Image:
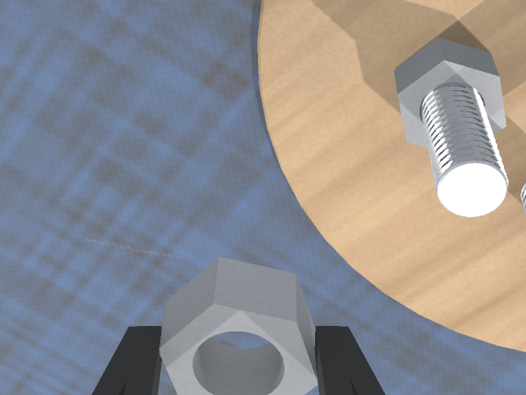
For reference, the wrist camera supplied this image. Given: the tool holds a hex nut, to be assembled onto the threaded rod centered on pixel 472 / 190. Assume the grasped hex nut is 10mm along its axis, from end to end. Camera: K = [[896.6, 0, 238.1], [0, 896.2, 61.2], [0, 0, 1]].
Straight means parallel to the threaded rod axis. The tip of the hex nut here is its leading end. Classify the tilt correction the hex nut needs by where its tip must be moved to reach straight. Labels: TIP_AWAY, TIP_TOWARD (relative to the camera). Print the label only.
TIP_TOWARD

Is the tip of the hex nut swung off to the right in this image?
No.

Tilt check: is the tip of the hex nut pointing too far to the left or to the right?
left

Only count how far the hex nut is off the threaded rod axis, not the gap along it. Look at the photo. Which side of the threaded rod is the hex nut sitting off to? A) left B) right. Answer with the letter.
A

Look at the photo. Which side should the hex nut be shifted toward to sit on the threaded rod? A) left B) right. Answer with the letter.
B
